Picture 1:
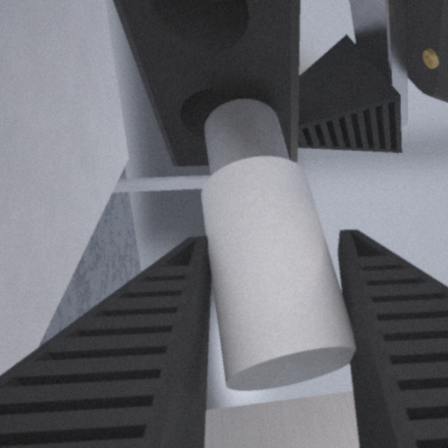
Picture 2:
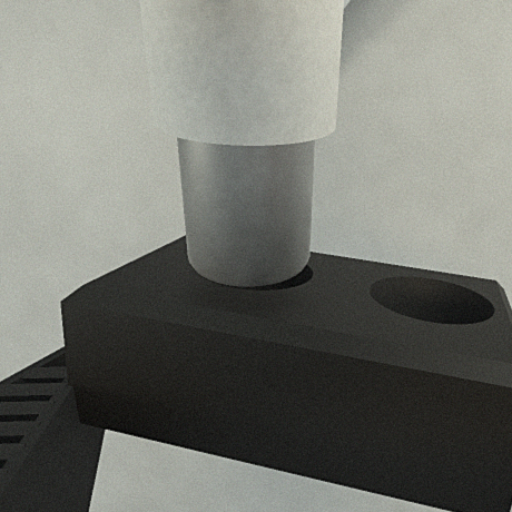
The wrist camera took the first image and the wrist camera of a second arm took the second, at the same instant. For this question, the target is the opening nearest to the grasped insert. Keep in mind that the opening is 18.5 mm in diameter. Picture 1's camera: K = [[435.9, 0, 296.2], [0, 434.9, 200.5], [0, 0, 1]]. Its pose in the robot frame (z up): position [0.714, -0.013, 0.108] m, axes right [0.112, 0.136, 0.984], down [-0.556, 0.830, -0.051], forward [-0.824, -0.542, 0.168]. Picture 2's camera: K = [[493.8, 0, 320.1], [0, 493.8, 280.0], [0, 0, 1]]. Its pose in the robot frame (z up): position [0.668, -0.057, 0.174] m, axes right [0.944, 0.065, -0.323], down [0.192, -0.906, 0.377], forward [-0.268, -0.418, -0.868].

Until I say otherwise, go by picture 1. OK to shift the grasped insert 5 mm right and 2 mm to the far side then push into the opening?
Not yet. That move goes the wrong way. Tilt the grasped insert's tail end 10 degrees left, pivoting on its leading end. Shift the grasped insert 5 mm left and 2 mm to the far side. Then guide it straight in.
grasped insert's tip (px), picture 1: [241, 125]
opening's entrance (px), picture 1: [219, 118]
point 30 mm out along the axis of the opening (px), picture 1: [212, 224]
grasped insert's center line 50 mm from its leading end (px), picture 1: [285, 332]
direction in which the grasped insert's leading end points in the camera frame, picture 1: [-0.22, -0.81, 0.54]
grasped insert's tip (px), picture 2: [250, 257]
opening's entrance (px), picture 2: [255, 268]
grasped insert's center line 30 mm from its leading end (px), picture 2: [244, 28]
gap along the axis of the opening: 4 mm
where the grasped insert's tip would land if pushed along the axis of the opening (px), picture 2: [248, 280]
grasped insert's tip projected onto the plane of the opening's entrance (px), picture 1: [241, 114]
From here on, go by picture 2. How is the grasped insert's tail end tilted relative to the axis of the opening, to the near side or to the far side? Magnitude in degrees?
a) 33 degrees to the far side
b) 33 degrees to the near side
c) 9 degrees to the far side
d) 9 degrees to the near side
d
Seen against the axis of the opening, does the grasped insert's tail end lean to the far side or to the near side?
near side
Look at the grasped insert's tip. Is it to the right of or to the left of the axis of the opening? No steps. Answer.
left
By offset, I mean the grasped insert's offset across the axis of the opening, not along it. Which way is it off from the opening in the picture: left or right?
Left
